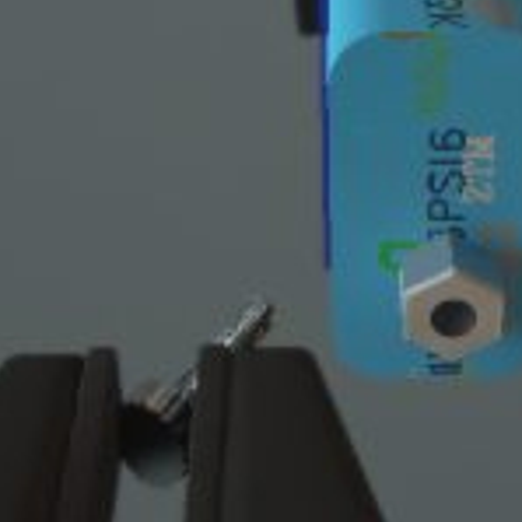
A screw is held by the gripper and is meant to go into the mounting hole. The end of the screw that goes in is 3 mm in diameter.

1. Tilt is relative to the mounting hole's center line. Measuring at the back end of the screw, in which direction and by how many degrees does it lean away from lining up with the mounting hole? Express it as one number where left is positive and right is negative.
+28°
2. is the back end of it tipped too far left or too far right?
left
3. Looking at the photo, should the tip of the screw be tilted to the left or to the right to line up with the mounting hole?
To the left.
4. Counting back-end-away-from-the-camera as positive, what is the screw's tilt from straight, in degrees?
-6 degrees
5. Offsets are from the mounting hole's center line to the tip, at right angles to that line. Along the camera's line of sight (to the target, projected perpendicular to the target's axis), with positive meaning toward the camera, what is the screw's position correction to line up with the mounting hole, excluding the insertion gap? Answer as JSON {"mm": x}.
{"mm": -1.8}
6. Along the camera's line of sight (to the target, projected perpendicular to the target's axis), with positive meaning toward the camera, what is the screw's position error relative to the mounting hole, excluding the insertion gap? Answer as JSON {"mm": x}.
{"mm": 1.8}
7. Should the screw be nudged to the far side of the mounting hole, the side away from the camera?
Yes
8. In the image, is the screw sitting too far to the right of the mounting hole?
No
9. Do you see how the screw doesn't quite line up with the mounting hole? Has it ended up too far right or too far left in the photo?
It's ended up too far left.
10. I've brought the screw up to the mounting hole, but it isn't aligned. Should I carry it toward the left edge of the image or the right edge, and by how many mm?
The right edge, 17.4 mm
